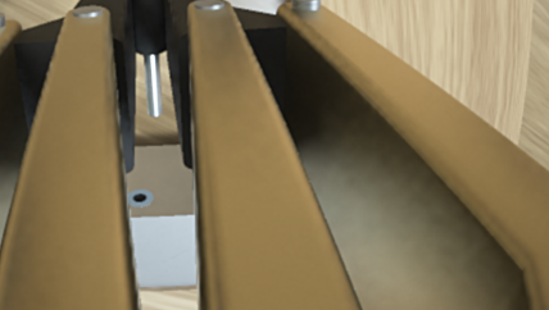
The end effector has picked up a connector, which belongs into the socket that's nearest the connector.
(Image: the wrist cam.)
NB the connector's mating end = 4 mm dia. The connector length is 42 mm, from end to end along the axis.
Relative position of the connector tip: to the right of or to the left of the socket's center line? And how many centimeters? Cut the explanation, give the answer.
right, 0.61 cm
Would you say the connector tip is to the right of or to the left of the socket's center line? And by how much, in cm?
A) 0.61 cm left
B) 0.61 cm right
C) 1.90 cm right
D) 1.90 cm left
B
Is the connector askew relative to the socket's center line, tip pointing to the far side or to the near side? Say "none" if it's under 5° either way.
none
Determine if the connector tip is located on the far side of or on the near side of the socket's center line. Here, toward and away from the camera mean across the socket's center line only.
near side
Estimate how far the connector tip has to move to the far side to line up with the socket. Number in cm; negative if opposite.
0.43
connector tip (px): (155, 114)
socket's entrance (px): (139, 198)
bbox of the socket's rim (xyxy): [132, 193, 146, 202]
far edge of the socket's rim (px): (139, 193)
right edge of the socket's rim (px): (147, 197)
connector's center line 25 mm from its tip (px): (149, 22)
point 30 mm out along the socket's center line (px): (131, 112)
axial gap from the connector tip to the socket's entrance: 3.14 cm
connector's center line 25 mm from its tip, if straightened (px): (149, 22)
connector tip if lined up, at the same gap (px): (131, 107)
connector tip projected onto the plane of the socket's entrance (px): (161, 205)
